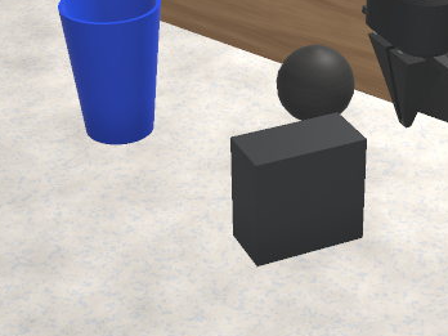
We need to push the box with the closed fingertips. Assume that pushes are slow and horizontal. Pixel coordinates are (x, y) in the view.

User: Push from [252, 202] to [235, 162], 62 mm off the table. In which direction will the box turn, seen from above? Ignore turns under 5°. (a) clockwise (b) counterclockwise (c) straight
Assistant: a
